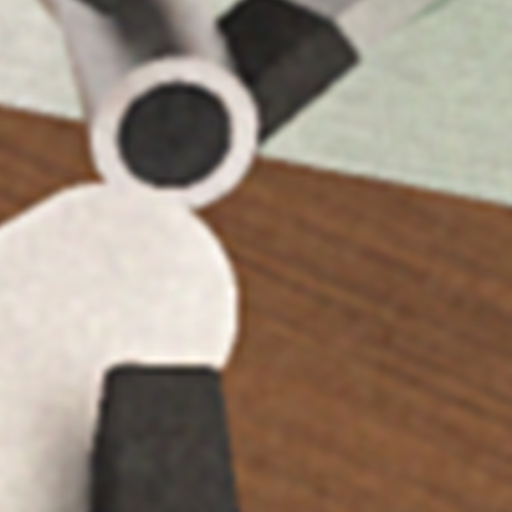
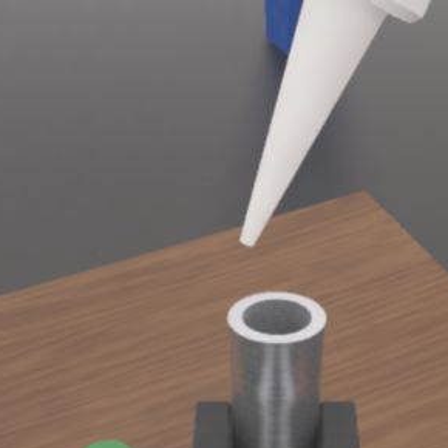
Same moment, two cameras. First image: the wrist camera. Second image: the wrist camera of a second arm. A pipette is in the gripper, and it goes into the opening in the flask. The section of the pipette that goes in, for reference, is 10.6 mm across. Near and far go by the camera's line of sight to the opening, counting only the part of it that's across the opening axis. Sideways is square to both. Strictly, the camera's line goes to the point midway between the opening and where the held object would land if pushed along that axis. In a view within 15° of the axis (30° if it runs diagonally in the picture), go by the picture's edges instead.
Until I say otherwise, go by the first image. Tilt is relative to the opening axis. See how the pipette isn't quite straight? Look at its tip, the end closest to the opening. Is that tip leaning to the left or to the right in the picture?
Right
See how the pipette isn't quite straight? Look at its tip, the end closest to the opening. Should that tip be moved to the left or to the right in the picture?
Left
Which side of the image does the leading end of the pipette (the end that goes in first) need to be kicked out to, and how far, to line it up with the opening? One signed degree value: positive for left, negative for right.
12°
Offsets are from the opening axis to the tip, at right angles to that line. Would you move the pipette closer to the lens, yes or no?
Yes
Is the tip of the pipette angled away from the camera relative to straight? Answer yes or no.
yes
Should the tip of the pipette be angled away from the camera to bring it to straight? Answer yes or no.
no
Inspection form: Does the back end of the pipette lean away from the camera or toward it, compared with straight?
The back end leans 20° toward the camera.
